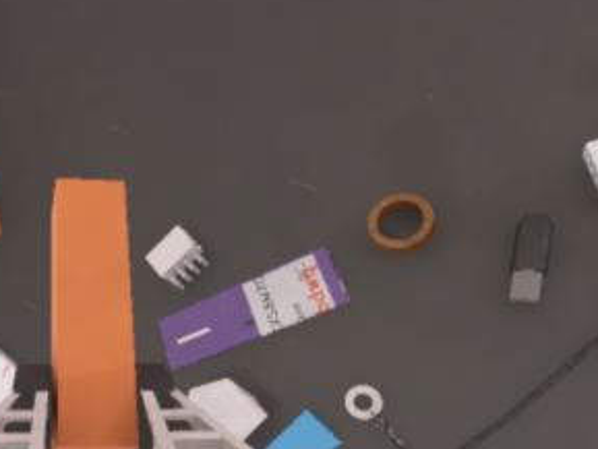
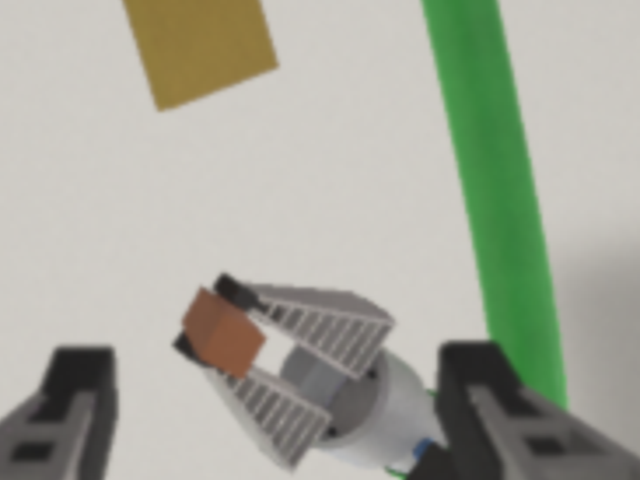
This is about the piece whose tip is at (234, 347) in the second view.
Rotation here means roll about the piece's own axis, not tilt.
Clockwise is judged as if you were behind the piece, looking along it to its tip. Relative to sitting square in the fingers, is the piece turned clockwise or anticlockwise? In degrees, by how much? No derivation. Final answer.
clockwise, 5°
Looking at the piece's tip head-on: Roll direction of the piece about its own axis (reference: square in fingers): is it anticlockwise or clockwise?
anticlockwise
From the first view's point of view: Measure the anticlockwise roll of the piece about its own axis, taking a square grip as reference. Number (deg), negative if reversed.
-5
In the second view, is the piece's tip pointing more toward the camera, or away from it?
toward
